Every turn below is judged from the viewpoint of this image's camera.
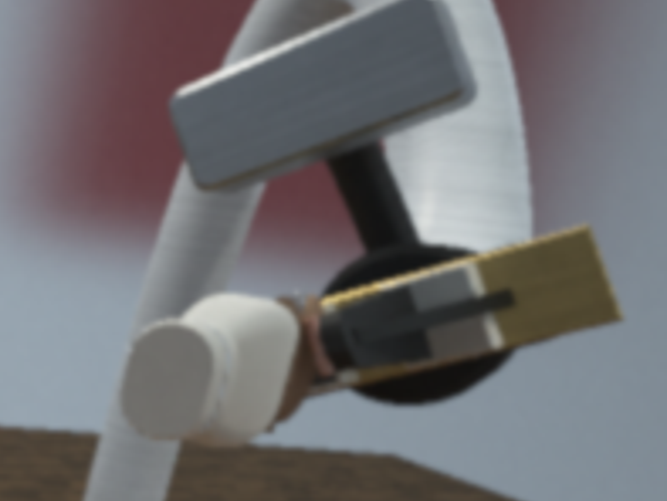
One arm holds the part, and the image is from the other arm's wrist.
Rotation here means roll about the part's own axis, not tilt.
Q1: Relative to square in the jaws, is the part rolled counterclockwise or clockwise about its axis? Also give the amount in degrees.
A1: 29° clockwise

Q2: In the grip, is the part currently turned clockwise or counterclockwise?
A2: clockwise

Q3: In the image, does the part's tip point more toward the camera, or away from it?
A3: toward
